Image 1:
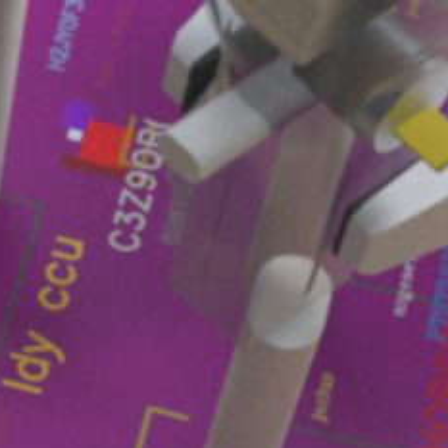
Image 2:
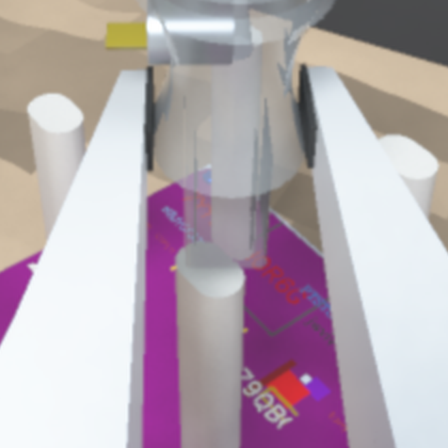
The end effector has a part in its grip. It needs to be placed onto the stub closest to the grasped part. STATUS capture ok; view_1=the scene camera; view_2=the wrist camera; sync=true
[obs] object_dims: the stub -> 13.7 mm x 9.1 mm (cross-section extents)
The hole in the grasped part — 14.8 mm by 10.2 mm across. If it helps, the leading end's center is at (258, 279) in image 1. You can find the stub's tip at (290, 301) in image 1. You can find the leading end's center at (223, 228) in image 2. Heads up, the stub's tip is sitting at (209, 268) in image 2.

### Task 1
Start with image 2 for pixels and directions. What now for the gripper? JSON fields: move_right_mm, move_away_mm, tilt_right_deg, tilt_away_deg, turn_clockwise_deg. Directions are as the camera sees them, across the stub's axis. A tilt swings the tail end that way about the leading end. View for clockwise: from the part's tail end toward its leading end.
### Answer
{"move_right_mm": -2.4, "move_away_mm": -4.2, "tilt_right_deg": -1, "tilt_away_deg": 2, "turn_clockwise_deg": -35}
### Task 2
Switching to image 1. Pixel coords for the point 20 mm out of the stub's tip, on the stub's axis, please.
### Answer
(322, 204)
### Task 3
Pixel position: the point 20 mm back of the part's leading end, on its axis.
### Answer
(290, 174)
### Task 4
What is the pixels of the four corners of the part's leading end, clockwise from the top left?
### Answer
(164, 280), (274, 206), (352, 278), (242, 355)
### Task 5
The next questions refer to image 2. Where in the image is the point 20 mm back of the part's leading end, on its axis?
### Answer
(226, 143)
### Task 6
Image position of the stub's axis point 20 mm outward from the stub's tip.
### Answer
(209, 184)
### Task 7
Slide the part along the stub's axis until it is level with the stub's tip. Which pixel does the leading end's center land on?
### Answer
(223, 250)
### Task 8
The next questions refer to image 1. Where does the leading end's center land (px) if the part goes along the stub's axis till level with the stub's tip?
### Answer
(250, 305)
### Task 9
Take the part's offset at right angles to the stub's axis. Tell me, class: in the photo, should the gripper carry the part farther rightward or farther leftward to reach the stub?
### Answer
It should carry it farther rightward.
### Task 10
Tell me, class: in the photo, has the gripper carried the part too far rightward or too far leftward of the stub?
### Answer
It has carried it too far leftward.
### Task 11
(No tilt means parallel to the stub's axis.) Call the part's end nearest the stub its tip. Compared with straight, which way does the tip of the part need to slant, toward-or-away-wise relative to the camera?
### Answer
Away from the camera
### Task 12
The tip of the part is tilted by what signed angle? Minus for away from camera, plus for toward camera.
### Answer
+2°
